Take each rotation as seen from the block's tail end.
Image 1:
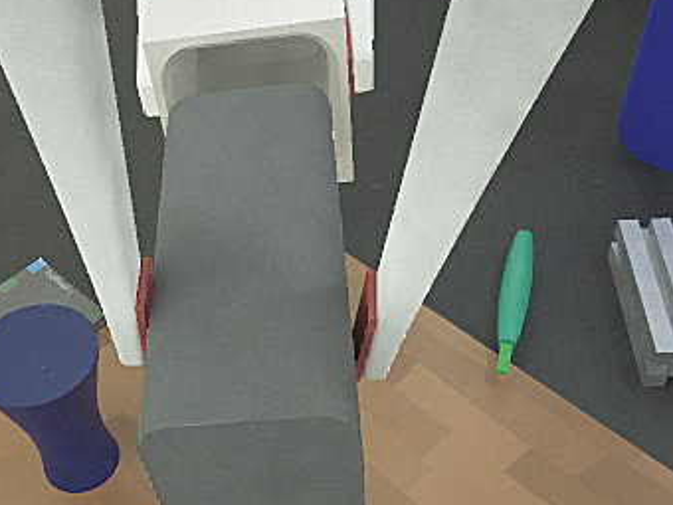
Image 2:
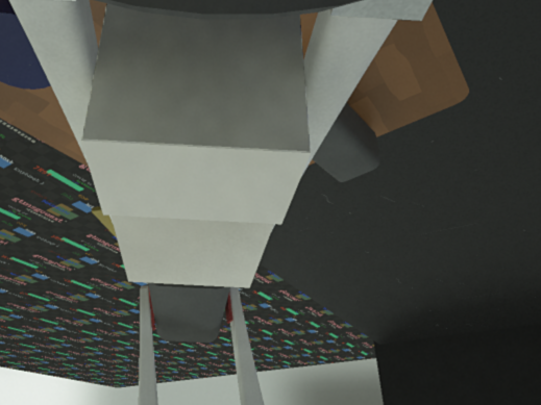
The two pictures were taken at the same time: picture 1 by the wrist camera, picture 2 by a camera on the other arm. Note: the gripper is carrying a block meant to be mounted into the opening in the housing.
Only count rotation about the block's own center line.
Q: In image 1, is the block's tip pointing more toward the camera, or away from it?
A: Away
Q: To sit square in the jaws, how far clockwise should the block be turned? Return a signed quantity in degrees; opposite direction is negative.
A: 9.4
